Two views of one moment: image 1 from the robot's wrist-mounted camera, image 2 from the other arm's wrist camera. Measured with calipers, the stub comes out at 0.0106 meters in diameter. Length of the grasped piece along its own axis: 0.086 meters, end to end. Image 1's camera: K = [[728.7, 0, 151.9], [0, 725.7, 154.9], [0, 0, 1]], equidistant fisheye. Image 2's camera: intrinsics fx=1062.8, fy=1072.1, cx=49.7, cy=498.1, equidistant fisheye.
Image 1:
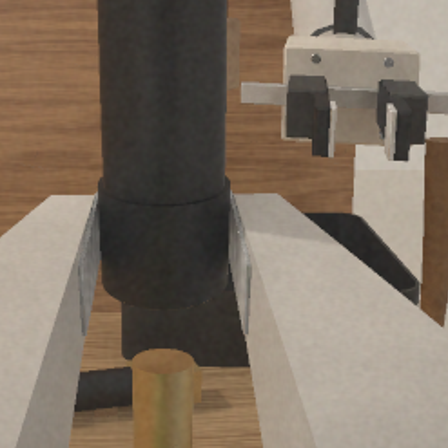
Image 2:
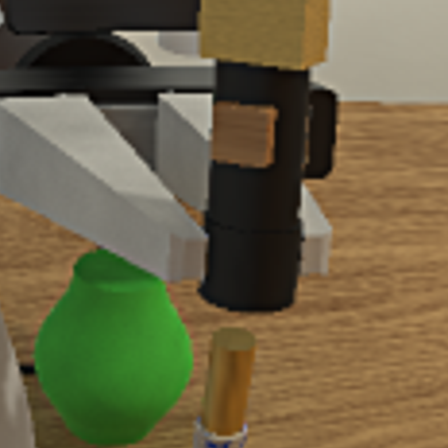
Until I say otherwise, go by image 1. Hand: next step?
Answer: Swing the grasped piece's top 9 degrees farther from the camera, pivoting on its lower end. Move the grasped piece 3.8 mm closer to the camera. Then push it straight on.
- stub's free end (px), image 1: (163, 360)
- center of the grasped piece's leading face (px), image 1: (164, 279)
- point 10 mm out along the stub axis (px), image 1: (163, 307)
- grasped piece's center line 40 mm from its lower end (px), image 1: (162, 48)
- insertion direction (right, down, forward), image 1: [0.00, 0.99, 0.15]
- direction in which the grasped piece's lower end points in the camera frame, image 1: [0.01, 0.95, 0.30]
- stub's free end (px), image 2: (234, 338)
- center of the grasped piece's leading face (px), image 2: (246, 295)
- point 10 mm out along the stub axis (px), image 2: (239, 301)
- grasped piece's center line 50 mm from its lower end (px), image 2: (262, 70)
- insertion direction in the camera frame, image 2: [-0.02, 0.75, 0.66]
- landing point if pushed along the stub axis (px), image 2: (239, 347)
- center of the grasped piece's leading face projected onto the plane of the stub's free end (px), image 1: (164, 351)
